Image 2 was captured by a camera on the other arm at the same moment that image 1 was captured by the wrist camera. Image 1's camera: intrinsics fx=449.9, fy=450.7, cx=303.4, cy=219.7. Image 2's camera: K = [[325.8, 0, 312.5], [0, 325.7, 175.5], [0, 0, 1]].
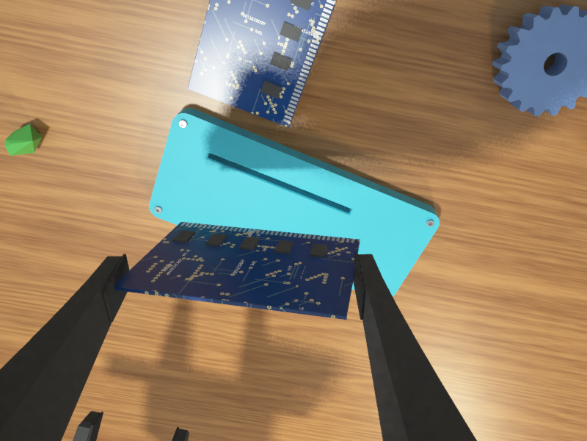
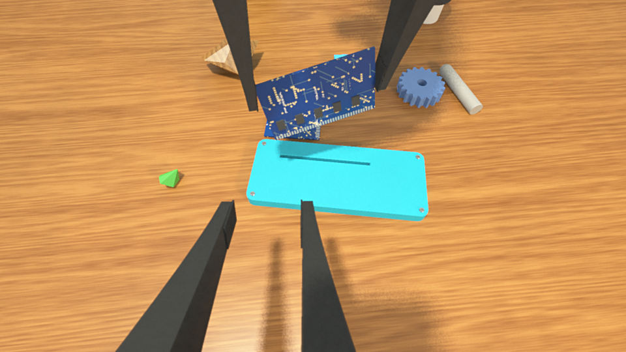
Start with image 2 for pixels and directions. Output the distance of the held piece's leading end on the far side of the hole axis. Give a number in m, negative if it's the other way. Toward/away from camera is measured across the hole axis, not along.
-0.0008
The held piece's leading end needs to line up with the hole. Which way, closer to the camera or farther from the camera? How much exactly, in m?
farther, 0.0008 m
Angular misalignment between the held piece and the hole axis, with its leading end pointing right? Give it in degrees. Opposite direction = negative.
+9
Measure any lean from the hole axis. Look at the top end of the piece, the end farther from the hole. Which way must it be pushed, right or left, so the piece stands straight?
Right
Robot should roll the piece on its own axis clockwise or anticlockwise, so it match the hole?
clockwise
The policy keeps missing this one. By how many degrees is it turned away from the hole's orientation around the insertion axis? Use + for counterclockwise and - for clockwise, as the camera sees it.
22°
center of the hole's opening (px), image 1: [280, 184]
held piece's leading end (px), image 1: [267, 231]
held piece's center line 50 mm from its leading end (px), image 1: [227, 296]
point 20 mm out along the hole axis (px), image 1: [277, 201]
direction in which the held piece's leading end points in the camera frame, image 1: [0.19, -0.40, 0.89]
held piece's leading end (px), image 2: [325, 123]
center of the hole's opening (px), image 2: [324, 159]
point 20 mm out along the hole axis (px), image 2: [325, 146]
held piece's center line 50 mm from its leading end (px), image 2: [314, 70]
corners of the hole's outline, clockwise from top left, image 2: [280, 154], [369, 162], [369, 165], [280, 156]
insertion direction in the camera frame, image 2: [0.00, 0.52, 0.86]
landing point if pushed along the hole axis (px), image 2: [323, 160]
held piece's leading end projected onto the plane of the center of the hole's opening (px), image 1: [278, 184]
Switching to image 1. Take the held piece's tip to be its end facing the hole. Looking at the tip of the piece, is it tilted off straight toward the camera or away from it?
Away
